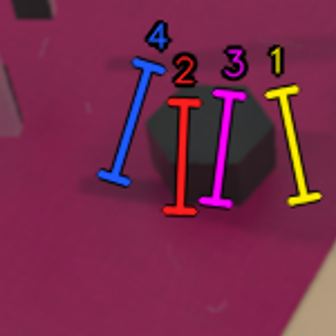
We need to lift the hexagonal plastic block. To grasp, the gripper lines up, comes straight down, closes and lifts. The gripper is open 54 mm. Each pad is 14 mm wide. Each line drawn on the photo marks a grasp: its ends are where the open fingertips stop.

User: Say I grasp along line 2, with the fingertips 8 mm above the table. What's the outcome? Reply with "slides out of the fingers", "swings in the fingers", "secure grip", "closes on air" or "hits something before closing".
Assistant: secure grip
